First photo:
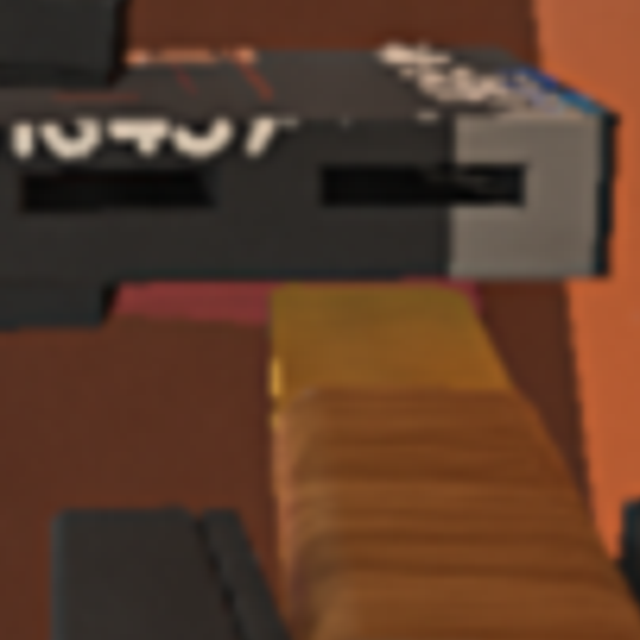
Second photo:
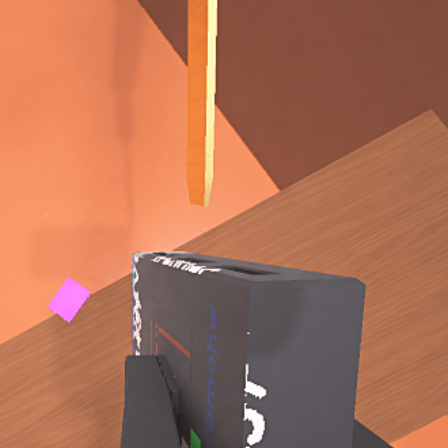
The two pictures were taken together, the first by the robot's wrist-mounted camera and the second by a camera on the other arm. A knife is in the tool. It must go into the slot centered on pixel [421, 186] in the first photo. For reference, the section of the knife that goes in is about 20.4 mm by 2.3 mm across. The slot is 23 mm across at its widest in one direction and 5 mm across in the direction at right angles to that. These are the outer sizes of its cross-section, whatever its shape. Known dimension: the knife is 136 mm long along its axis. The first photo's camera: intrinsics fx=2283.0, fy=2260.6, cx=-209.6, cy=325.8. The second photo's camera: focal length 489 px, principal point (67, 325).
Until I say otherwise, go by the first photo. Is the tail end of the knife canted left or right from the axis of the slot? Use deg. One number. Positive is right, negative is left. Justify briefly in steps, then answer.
Tip at (362, 289)
50 mm back along its center line: (390, 392)
If it were straight, that would be at (454, 415)
The difference has a component of 64.9 px left
At about 11.37 px/mm, that's 64.9 / 11.37 = 5.7 mm
Its tail end leans asin(5.7 / 50) = 7° that way, so its tip points right
Answer: -7

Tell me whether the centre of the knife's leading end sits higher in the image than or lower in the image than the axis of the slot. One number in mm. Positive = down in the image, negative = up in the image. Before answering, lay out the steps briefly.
Tip at (362, 289), slot at (421, 186)
Gap along the axis ≈ 16.2 mm
Pushed straight in, it lands at (340, 258)
Its miss has a component of 73.4 px down in the image
Scale that way ≈ 8.33 px/mm
Offset = 73.4 / 8.33 = 8.8 mm
Answer: 8.8

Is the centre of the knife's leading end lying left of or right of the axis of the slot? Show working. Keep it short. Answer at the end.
Tip at (362, 289), slot at (421, 186)
Gap along the axis ≈ 16.2 mm
Pushed straight in, it lands at (340, 258)
Its miss has a component of 76.4 px left
Scale that way ≈ 8.7 px/mm
Offset = 76.4 / 8.7 = 8.8 mm
Answer: Left

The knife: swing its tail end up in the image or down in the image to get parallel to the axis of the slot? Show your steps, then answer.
Tip at (362, 289)
50 mm back along its center line: (390, 392)
If it were straight, that would be at (454, 415)
The difference has a component of 20.7 px up in the image
At about 10.67 px/mm, that's 20.7 / 10.67 = 1.9 mm
Its tail end leans asin(1.9 / 50) = 2° that way, so its tip points down in the image
Answer: Down
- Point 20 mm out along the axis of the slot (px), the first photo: (456, 220)
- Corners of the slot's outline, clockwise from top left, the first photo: (321, 167), (523, 164), (521, 206), (320, 209)
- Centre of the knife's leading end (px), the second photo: (198, 204)
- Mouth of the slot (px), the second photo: (165, 254)
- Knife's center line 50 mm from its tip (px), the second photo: (201, 31)
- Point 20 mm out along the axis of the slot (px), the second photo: (166, 195)
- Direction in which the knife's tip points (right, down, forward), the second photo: [0.06, 0.95, 0.30]
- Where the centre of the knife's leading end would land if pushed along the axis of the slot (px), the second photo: (197, 254)

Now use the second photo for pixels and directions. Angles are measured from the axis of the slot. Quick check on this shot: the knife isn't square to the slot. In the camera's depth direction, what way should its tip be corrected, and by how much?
Toward the camera, 7°
